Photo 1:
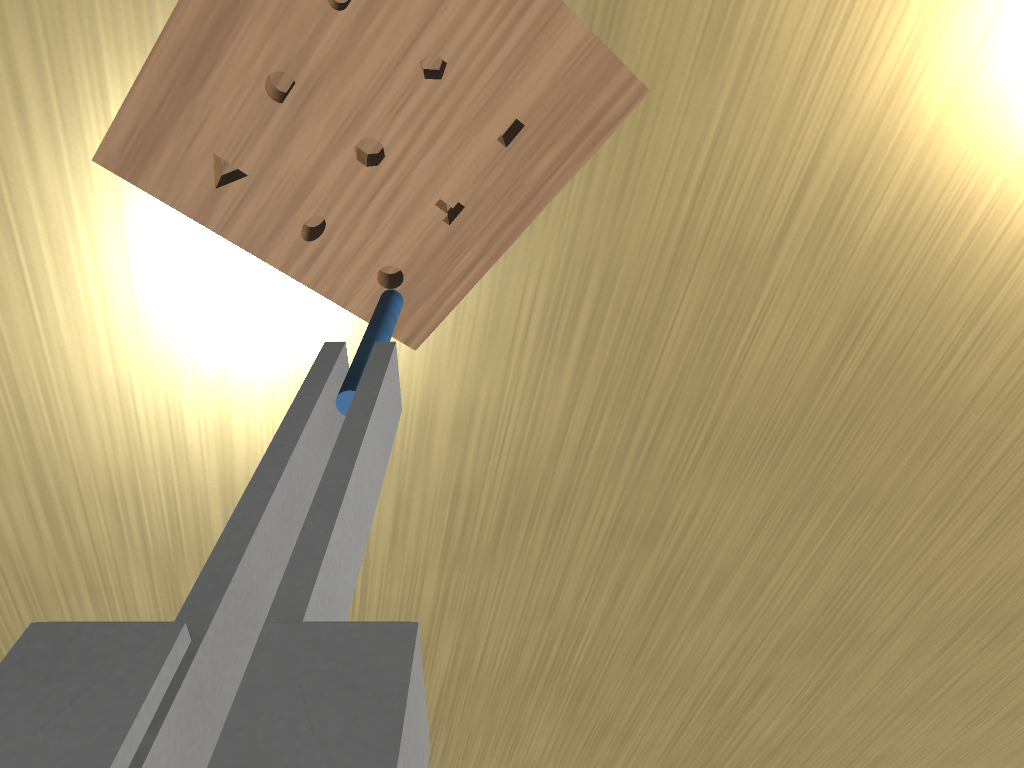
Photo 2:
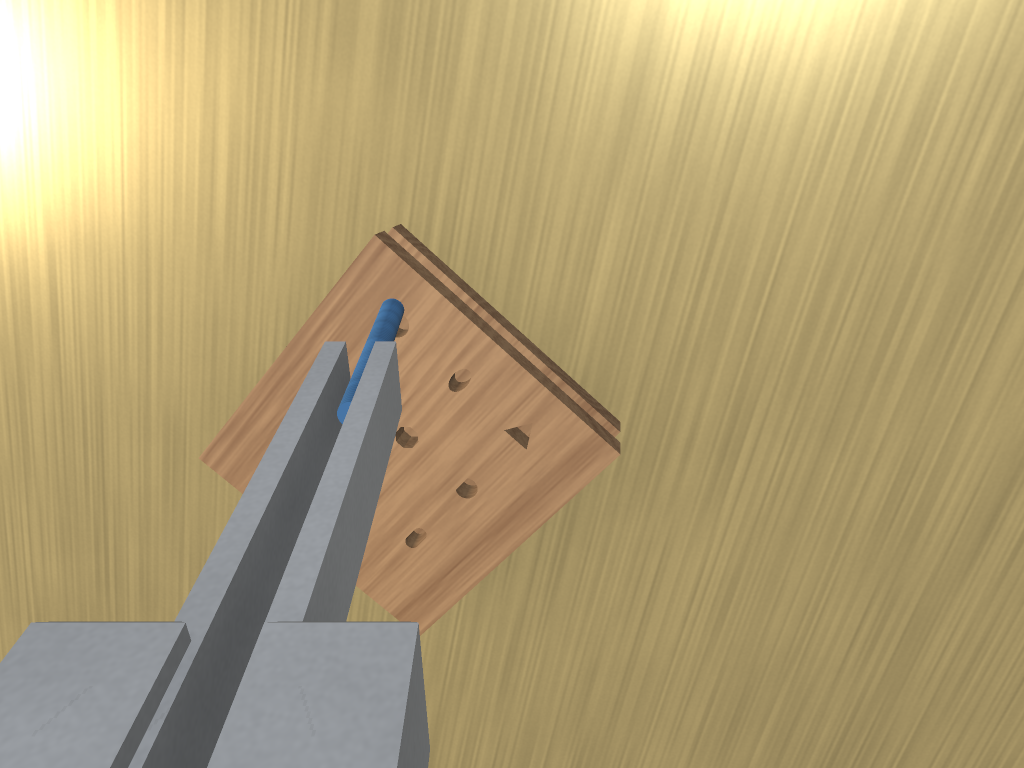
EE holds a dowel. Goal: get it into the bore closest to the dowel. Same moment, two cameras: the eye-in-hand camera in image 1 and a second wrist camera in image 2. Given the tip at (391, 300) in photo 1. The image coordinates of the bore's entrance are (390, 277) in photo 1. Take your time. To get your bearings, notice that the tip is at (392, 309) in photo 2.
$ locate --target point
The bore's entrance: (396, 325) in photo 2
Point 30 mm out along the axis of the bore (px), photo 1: (391, 363)
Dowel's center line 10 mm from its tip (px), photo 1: (384, 319)
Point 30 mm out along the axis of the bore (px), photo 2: (346, 368)
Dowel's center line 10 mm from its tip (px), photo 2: (385, 329)
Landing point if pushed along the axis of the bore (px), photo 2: (396, 306)
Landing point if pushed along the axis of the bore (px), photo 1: (391, 294)
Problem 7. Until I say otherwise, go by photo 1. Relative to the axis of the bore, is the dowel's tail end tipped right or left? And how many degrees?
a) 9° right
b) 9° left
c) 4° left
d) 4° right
b
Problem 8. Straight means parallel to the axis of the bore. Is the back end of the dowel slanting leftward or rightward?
It slants leftward.
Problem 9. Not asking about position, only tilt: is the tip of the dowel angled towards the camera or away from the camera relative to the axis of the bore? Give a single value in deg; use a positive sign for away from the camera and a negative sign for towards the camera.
9
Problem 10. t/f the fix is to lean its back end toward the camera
false
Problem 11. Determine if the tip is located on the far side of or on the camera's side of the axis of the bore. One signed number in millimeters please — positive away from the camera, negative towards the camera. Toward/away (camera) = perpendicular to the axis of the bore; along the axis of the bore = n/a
4.0
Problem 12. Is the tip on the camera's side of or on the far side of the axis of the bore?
Far side
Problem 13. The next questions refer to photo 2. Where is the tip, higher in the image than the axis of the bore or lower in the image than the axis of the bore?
Higher
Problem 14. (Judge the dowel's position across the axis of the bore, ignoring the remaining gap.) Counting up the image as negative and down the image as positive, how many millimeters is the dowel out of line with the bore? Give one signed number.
-4.0 mm
